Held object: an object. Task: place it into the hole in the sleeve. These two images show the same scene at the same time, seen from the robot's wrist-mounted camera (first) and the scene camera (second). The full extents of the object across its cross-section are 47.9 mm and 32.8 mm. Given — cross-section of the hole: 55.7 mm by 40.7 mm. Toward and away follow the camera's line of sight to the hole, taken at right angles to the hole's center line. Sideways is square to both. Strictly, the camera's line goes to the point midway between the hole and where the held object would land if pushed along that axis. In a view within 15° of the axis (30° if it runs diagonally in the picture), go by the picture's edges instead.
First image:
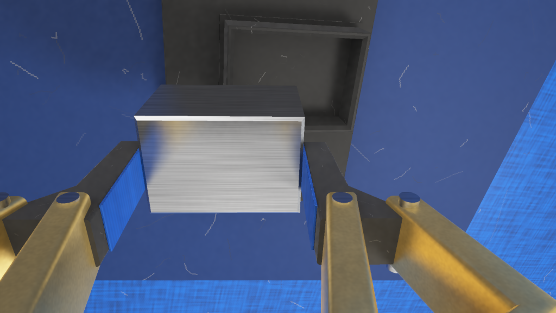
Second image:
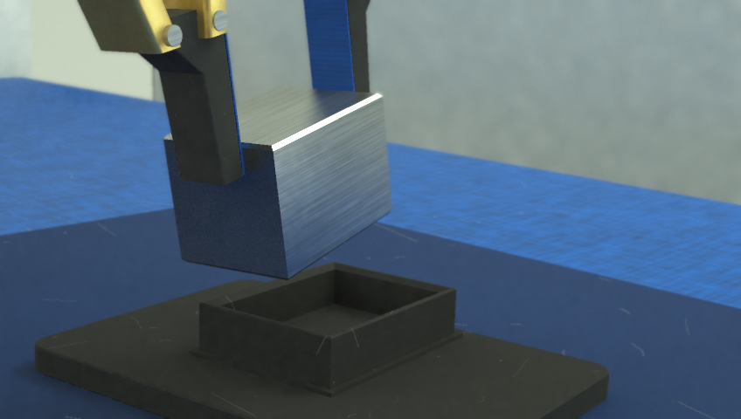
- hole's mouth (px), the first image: [296, 84]
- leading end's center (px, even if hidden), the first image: [231, 127]
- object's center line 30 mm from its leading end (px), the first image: [223, 164]
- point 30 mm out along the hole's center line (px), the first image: [317, 108]
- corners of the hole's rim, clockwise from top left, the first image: [235, 33], [364, 39], [348, 126], [232, 127]
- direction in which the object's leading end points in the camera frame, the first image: [-0.03, -0.45, 0.89]
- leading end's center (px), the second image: [291, 237]
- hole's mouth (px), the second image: [332, 295]
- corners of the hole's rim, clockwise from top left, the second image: [214, 302], [335, 264], [443, 288], [329, 332]
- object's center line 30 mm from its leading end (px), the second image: [278, 126]
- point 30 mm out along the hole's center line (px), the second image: [335, 193]
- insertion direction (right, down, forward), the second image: [-0.03, 0.98, 0.21]
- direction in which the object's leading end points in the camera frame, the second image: [0.08, 0.93, 0.35]
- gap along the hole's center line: 24.3 mm
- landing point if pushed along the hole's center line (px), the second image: [289, 327]
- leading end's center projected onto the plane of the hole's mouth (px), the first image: [225, 104]
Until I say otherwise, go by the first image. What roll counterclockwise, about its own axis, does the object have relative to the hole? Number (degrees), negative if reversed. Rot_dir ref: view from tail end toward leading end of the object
4
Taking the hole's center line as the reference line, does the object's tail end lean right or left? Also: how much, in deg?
left, 9°
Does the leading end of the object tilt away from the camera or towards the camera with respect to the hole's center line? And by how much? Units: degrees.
away, 6°
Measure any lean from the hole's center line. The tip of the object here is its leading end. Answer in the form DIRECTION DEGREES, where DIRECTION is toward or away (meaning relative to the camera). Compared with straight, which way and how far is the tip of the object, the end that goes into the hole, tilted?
away 6
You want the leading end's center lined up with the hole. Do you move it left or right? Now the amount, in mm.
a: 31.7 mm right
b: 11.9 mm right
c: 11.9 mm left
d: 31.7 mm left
a
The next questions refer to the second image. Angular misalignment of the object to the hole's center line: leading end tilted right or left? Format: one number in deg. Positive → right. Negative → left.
7
